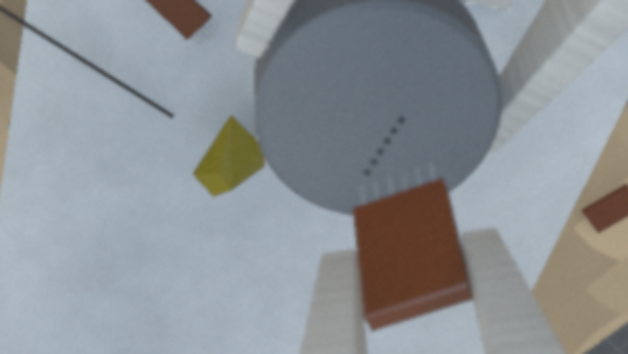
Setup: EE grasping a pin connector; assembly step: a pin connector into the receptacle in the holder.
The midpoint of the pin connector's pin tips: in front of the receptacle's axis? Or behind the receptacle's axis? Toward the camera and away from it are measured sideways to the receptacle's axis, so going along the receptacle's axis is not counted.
In front
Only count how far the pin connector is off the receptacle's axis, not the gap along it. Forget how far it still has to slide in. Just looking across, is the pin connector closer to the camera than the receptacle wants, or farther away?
closer
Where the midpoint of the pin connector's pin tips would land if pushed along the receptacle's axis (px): (388, 140)
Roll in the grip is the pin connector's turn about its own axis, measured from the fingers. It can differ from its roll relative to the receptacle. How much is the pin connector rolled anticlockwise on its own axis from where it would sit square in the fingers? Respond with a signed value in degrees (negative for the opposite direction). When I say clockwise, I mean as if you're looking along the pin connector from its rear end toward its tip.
11.8
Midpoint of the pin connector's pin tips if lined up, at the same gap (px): (391, 183)
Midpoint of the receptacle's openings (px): (384, 147)
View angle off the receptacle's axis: 33.1°
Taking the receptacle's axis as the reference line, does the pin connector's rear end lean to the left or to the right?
Left
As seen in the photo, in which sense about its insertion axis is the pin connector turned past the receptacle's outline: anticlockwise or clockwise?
clockwise
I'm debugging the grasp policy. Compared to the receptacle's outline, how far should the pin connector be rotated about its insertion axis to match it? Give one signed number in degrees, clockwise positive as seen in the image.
-40.0°
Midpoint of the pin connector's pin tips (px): (396, 176)
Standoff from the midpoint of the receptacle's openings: 11.8 mm
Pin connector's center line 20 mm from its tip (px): (409, 250)
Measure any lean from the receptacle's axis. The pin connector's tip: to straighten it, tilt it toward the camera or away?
Away, by 1.5°.
